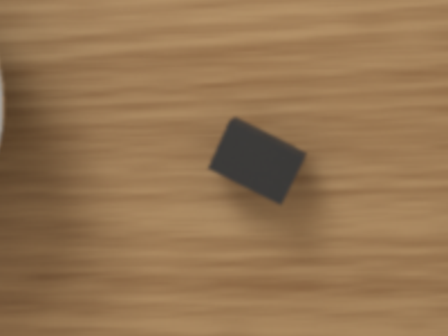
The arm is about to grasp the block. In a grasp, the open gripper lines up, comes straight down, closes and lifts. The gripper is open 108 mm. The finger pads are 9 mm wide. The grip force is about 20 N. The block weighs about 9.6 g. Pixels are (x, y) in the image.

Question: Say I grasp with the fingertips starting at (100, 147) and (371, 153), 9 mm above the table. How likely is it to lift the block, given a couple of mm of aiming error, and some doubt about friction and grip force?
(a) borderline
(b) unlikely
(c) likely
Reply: a
